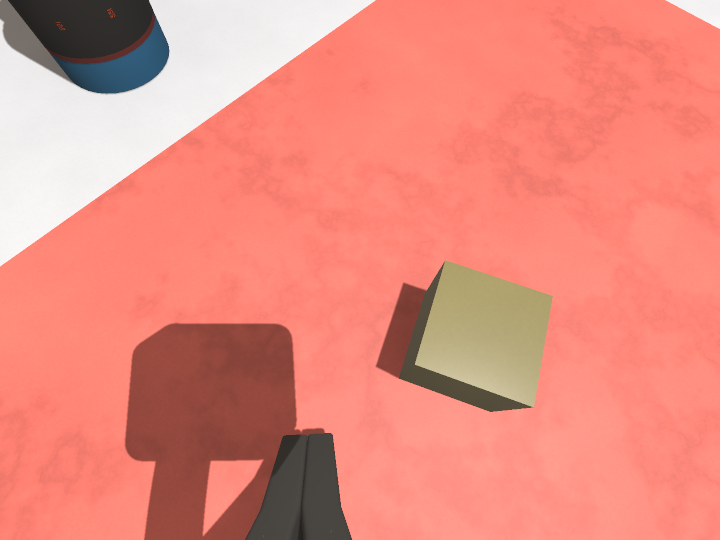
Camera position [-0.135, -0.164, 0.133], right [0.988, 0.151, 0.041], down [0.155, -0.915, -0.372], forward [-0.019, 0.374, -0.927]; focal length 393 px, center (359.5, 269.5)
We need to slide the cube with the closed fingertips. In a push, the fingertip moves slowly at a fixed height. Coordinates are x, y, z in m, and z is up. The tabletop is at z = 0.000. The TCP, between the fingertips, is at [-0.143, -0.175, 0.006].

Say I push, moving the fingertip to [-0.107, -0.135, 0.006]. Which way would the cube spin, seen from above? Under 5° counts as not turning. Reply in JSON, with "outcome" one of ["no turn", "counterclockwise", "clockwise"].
{"outcome": "clockwise"}

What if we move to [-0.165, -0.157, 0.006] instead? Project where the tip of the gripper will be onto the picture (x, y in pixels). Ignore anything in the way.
[250, 385]

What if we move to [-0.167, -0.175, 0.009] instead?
[227, 448]

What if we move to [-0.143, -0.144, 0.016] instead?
[327, 350]
